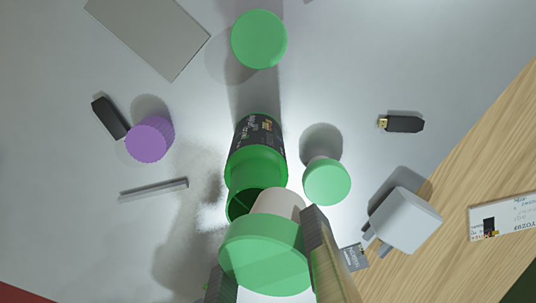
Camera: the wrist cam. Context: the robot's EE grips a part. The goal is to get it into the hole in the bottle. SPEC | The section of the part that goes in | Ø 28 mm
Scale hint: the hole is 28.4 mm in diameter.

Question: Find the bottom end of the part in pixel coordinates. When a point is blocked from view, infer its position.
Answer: (281, 205)
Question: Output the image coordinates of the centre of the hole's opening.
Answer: (254, 211)
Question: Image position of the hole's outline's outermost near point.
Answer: (253, 187)
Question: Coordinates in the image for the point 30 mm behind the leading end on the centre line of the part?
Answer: (267, 258)
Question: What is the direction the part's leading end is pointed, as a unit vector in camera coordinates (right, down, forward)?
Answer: [0.23, -0.59, 0.78]
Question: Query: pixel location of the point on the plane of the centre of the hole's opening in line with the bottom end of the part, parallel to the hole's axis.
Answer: (280, 194)
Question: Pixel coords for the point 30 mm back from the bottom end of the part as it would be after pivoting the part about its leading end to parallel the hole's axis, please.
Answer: (285, 246)
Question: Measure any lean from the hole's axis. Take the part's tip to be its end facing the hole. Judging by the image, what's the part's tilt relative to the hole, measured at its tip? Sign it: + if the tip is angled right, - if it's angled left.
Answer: 14°
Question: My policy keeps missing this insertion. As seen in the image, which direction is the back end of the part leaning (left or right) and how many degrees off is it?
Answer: Left, 14 degrees
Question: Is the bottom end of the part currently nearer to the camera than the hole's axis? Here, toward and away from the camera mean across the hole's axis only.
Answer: Yes
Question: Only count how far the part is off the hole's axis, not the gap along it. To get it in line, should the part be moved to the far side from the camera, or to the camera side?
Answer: To the far side from the camera, 10.0 mm.
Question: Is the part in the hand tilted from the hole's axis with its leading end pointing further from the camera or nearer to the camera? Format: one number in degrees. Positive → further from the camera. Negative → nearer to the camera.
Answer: -14
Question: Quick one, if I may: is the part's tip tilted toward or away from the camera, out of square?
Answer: Toward
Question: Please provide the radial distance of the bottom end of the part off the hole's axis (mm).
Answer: 16.9 mm
